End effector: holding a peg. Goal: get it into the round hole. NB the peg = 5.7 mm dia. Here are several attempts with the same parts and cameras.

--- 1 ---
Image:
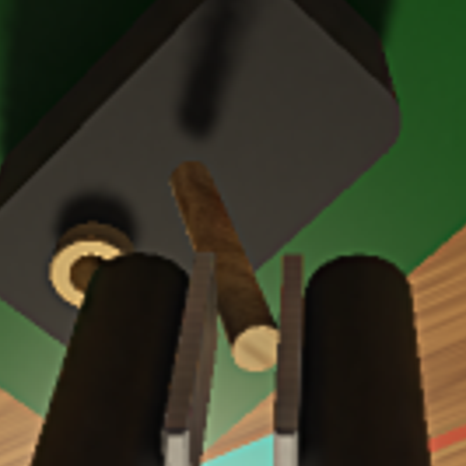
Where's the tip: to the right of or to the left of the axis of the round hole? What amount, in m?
right, 0.0115 m
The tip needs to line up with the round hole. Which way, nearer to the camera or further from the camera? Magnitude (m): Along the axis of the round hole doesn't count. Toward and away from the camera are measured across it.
further, 0.0178 m
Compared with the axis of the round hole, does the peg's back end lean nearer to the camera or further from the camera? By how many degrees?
nearer, 3°
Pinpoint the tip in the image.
(190, 179)
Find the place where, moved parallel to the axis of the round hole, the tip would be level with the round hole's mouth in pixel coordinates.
(190, 177)

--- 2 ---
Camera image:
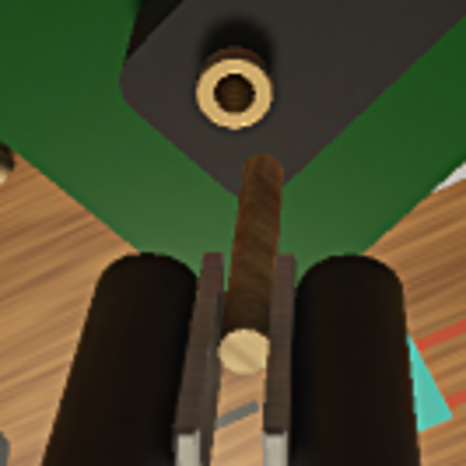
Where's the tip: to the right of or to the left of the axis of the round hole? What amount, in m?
right, 0.0042 m
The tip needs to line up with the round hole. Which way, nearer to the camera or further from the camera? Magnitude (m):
nearer, 0.0008 m
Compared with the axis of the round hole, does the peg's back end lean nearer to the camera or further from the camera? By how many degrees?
further, 2°
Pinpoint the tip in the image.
(263, 172)
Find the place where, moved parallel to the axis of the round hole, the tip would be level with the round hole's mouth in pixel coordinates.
(260, 98)

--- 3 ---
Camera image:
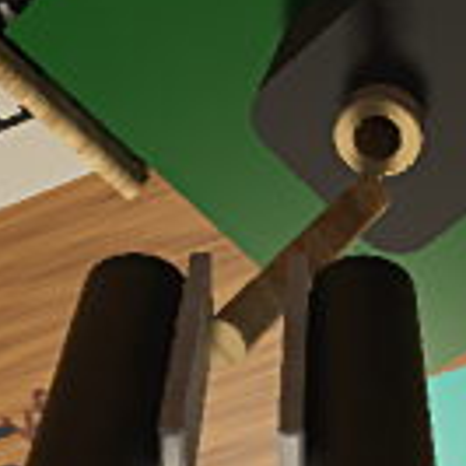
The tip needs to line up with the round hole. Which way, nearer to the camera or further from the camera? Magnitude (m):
nearer, 0.0070 m
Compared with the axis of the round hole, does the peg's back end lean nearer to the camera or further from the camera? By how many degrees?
nearer, 1°
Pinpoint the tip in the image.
(371, 193)
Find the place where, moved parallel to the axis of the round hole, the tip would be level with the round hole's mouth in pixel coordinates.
(373, 183)

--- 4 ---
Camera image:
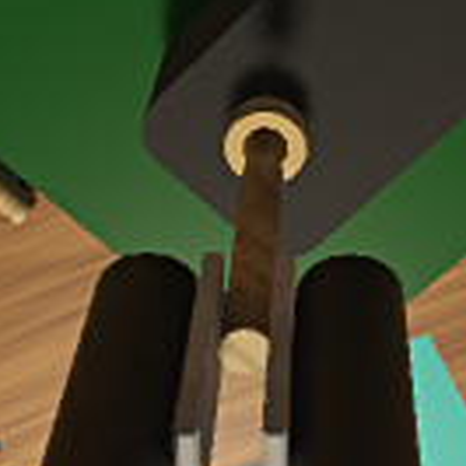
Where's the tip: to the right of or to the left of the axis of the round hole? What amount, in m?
0.0000 m
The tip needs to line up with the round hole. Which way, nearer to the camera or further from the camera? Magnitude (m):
0.0000 m
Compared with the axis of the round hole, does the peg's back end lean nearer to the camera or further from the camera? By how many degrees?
0°
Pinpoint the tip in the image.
(263, 172)
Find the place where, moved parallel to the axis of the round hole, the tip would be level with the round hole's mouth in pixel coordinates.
(265, 148)

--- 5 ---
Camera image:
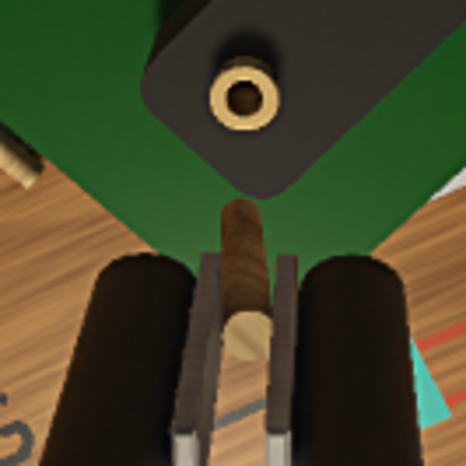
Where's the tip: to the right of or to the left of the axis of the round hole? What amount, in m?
right, 0.0008 m
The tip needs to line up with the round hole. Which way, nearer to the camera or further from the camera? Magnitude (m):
nearer, 0.0018 m
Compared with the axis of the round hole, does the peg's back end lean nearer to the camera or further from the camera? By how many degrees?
nearer, 7°
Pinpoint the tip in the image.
(240, 217)
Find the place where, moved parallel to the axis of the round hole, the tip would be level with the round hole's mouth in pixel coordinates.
(248, 108)

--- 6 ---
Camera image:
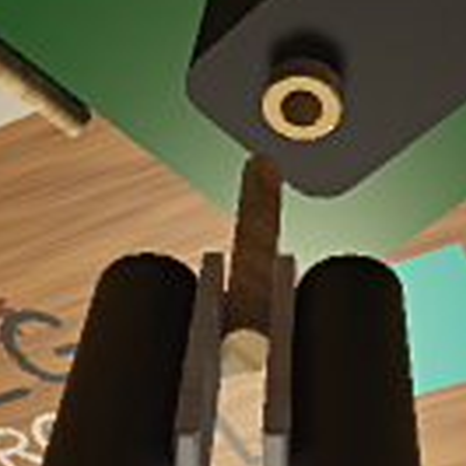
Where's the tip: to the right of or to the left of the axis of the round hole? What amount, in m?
left, 0.0041 m
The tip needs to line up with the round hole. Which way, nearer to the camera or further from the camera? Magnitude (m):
further, 0.0020 m
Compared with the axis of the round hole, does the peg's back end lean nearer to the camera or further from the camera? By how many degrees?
nearer, 11°
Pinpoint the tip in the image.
(263, 172)
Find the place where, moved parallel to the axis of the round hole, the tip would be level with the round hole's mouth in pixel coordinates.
(276, 93)

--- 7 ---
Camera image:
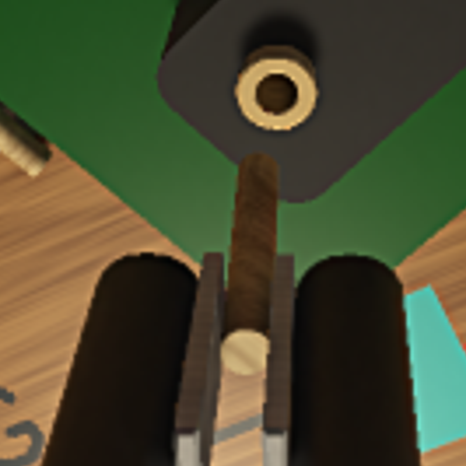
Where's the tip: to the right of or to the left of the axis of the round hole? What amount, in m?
left, 0.0017 m
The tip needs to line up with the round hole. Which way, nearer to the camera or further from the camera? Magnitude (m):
nearer, 0.0039 m
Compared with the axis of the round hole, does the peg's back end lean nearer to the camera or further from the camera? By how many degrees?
0°
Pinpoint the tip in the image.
(258, 171)
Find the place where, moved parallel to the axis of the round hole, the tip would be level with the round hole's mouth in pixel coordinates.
(263, 116)

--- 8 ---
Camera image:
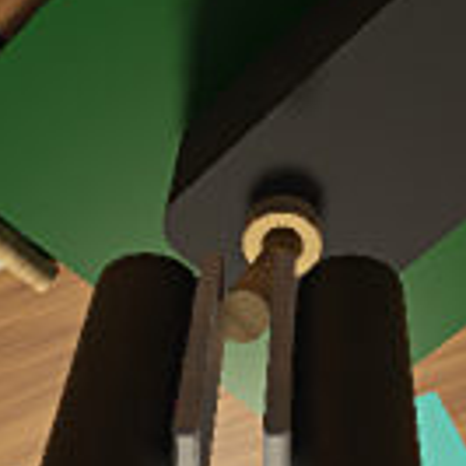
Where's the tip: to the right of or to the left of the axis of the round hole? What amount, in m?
left, 0.0010 m
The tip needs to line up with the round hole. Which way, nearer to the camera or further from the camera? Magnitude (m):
further, 0.0033 m
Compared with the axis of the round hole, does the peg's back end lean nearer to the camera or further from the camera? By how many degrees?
nearer, 25°
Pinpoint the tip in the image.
(273, 266)
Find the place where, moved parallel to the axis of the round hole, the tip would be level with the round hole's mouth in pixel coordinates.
(276, 225)
